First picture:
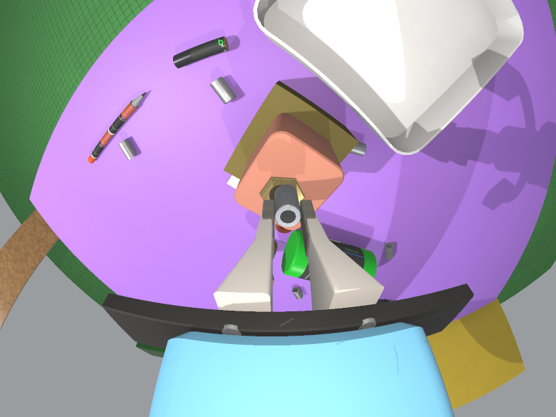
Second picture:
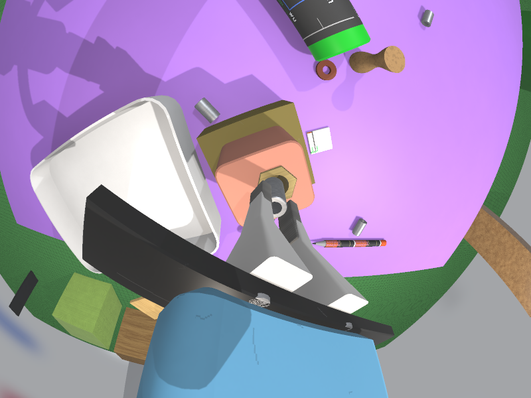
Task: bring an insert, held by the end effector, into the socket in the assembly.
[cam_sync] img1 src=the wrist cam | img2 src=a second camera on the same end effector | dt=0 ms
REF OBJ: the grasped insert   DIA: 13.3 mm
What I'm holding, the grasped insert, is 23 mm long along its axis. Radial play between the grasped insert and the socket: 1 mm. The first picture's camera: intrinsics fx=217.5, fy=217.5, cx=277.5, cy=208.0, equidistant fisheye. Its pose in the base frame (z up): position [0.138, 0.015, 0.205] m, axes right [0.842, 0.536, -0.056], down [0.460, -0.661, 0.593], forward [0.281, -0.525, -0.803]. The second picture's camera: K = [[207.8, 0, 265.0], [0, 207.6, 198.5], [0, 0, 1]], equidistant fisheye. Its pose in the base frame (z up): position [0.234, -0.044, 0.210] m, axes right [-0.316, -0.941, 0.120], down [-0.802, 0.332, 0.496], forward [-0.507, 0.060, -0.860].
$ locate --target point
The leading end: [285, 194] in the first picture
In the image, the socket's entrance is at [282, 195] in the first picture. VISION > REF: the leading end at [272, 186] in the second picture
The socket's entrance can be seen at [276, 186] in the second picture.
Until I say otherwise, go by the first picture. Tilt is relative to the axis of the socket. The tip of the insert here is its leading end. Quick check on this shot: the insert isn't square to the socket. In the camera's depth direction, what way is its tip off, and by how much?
Away from the camera, 5°
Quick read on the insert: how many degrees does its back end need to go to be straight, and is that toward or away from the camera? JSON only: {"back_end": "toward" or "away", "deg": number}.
{"back_end": "away", "deg": 5}
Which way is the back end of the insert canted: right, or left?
It's canted right.
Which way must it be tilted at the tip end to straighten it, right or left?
right
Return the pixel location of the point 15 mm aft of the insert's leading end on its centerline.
[287, 208]
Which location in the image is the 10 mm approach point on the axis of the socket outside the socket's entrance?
[281, 205]
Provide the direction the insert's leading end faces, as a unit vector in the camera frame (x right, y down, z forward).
[-0.01, -0.52, 0.85]
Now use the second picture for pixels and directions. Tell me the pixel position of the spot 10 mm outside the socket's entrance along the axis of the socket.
[279, 194]
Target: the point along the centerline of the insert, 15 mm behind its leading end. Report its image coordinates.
[273, 199]
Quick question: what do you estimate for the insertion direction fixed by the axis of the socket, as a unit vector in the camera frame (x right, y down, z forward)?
[-0.12, -0.50, 0.86]
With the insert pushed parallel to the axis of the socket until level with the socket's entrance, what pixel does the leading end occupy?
[272, 186]
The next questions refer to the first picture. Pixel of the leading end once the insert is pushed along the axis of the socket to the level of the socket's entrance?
[286, 193]
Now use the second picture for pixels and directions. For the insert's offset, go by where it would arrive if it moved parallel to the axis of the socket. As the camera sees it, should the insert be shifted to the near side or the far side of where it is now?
the far side
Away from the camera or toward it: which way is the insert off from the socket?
toward
